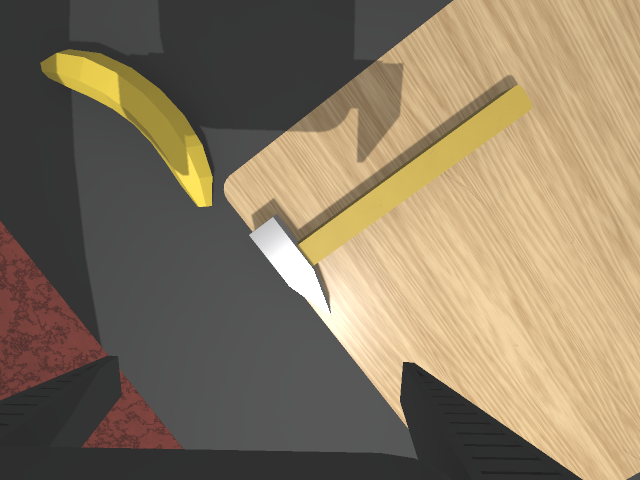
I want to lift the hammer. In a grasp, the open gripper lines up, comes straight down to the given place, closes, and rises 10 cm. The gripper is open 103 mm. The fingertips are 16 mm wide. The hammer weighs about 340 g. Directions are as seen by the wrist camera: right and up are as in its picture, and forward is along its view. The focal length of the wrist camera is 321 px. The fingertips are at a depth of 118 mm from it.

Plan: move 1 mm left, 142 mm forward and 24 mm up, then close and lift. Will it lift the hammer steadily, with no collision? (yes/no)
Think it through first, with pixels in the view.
Open fingertips: (228, 271) and (356, 274)
Their height above the table: 13 mm
Way in: clear.
The fingers overlap it by 10 mm from their tips.
Width at the pads: 35 mm
Once gripped, the pads press on it about 10° from head-on.
Weight: about 340 g
Center of mass: (305, 249), 19 mm horizontally from the middle of where it's gripped
The pads can hold that.
Answer: yes

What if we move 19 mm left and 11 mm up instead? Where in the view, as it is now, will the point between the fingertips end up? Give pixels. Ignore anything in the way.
(209, 350)

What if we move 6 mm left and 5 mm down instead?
(244, 391)
